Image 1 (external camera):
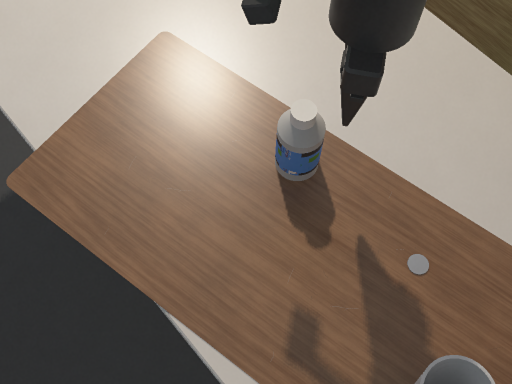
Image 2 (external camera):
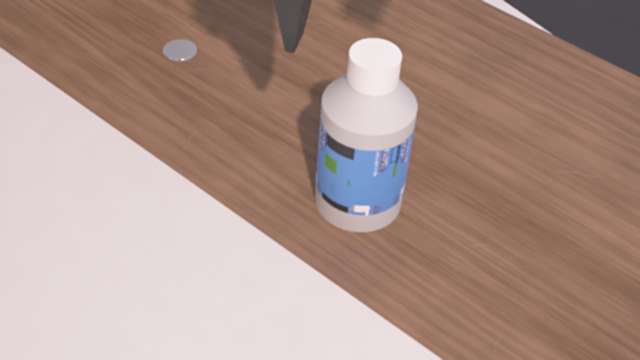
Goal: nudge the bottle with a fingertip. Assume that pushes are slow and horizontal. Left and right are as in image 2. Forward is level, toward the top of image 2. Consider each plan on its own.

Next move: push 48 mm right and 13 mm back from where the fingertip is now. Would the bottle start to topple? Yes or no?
Yes

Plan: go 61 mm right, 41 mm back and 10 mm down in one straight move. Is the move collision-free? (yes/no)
no

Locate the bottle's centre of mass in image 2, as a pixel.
(364, 143)

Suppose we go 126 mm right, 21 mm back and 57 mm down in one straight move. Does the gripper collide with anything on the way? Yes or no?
Yes

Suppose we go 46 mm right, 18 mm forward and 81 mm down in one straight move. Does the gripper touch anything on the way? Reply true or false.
true

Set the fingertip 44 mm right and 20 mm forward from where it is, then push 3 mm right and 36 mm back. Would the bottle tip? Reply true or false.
true

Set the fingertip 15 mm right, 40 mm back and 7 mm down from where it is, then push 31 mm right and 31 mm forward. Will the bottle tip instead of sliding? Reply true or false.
true

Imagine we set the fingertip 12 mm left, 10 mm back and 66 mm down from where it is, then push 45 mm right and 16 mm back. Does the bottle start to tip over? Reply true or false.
false
